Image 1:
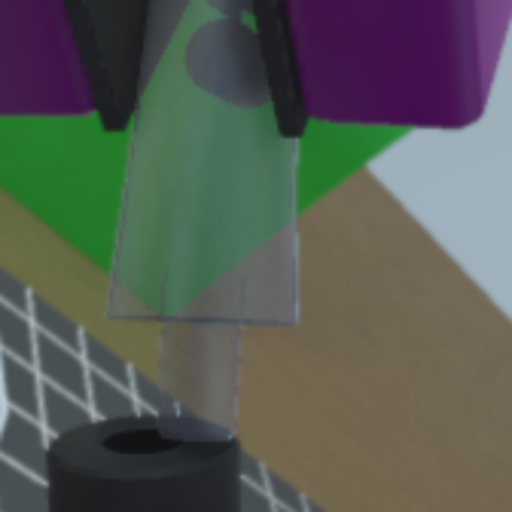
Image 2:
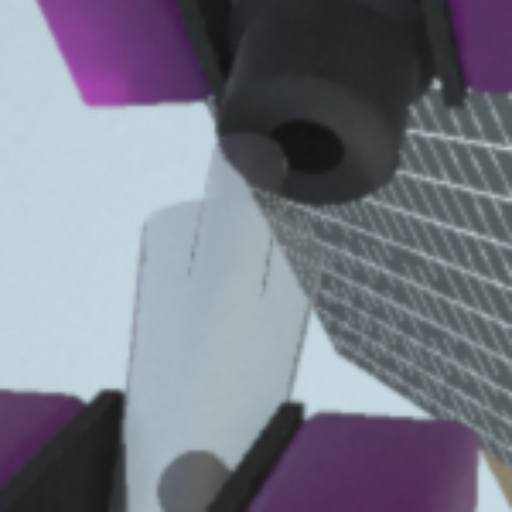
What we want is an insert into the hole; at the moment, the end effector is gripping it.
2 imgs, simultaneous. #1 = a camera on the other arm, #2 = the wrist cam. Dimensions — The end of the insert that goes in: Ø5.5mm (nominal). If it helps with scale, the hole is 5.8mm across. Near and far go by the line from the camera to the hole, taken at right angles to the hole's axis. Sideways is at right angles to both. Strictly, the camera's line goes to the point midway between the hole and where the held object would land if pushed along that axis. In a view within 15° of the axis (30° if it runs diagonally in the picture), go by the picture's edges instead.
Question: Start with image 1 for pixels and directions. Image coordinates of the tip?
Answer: (196, 437)
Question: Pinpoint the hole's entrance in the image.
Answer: (142, 441)
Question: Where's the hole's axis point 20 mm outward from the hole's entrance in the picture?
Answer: (141, 151)
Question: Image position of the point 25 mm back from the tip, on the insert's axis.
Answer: (220, 71)
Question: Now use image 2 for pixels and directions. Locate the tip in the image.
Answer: (250, 150)
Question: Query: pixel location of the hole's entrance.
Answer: (306, 147)
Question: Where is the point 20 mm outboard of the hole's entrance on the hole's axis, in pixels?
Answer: (251, 369)
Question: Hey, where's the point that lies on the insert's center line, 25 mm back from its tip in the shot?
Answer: (195, 471)
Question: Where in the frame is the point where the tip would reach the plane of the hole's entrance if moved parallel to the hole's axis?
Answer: (252, 144)
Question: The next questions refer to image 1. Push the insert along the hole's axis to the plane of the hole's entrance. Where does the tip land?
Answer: (196, 446)
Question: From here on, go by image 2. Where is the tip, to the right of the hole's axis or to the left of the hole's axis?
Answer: Left
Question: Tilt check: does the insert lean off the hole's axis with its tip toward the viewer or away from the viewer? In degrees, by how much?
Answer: Toward, 11°
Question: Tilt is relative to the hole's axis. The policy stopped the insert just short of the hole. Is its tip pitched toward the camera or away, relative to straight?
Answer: Its tip is pitched toward the camera.
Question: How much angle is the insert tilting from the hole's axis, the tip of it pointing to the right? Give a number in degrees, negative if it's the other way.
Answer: -4
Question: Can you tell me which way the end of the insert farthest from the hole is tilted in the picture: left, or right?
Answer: Right
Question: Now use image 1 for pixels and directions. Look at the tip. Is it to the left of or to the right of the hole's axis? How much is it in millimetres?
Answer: Right, 3.7 mm
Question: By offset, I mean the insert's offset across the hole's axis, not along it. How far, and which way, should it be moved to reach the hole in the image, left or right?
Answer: 3.7 mm left
